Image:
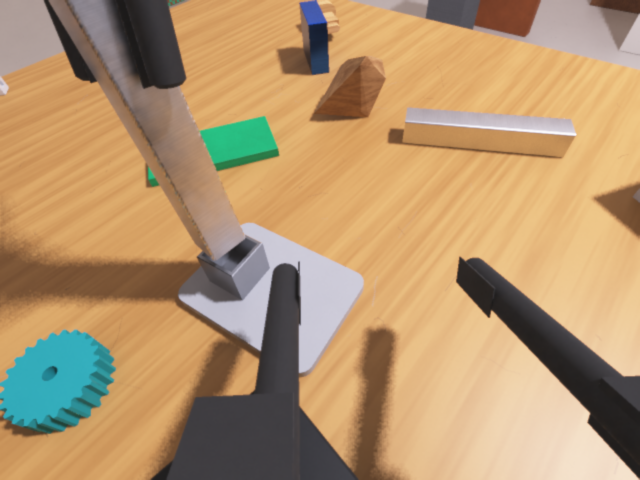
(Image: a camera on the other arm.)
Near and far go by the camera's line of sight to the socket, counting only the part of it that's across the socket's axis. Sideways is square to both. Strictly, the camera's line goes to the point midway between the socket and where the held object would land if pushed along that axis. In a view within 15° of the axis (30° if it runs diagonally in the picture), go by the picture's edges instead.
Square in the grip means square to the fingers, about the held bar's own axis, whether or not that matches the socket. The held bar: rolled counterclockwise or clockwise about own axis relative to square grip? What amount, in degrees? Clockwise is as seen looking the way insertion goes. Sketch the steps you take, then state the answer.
Across its tip, its midline runs from (203, 251) to (235, 228)
Square in the fingers, that would run from (208, 254) to (230, 226)
So it's rolled about 20° clockwise
Final answer: Clockwise, 20°

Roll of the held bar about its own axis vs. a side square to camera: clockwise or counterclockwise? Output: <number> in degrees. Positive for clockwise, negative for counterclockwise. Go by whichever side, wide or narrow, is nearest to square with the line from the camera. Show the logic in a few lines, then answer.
Across its tip, its midline runs from (203, 251) to (235, 228)
Square to the camera, that would run from (201, 248) to (237, 231)
So it's rolled about 16° counterclockwise
Final answer: -16

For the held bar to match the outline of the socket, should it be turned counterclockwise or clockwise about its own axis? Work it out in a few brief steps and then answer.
Across its tip, its midline runs from (203, 251) to (235, 228)
Matched to the socket, that would run from (206, 253) to (232, 227)
So it's rolled about 12° clockwise
Final answer: Counterclockwise

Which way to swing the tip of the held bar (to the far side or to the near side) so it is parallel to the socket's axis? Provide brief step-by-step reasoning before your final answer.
If it were straight, the held bar would be seen about 43° from end-on
It's seen about 47° from end-on
Its upper end leans 47 - 43 = 4° to the far side, so its tip points to the near side
Final answer: Far side

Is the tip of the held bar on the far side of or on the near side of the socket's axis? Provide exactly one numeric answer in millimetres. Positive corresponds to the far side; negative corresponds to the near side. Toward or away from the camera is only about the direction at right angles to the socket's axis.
3.0

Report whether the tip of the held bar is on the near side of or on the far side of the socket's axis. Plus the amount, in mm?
Far side, 3.0 mm

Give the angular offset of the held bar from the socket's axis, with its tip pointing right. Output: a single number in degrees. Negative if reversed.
3

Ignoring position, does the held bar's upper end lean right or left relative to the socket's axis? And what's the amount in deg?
Left, 3°

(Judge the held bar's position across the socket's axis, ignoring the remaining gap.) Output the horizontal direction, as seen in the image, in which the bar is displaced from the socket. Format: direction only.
left

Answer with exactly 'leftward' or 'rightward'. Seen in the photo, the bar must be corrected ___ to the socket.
rightward
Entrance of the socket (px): (229, 249)
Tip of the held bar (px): (219, 240)
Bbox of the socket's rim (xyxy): [201, 228, 257, 272]
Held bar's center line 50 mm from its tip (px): (178, 160)
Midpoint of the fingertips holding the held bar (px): (130, 81)
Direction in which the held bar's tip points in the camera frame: [0.14, 0.66, 0.74]
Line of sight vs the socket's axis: 41°
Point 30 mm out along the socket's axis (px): (213, 210)
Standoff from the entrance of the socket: 6.2 mm
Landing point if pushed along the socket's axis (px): (223, 247)
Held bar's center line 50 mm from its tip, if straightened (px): (186, 163)
